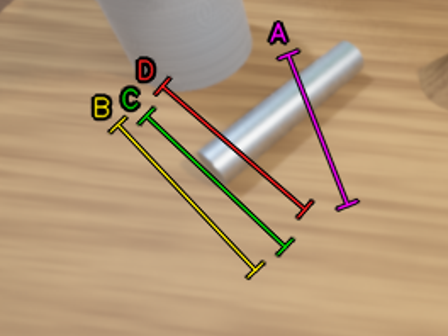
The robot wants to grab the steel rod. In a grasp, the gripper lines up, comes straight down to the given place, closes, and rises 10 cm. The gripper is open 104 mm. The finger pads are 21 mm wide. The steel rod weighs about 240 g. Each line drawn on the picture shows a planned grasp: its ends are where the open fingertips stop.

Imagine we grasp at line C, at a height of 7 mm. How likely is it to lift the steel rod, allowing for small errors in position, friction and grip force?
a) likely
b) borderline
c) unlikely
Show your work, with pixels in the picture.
Open fingertips: (146, 116) and (285, 246)
Way in: clear.
The fingers overlap it by 13 mm from their tips.
Width at the pads: 19 mm
Once gripped, the pads press on it head-on.
Weight: about 240 g
Center of mass: (288, 106), 46 mm horizontally from the middle of where it's gripped
The pads can hold that.
Answer: a
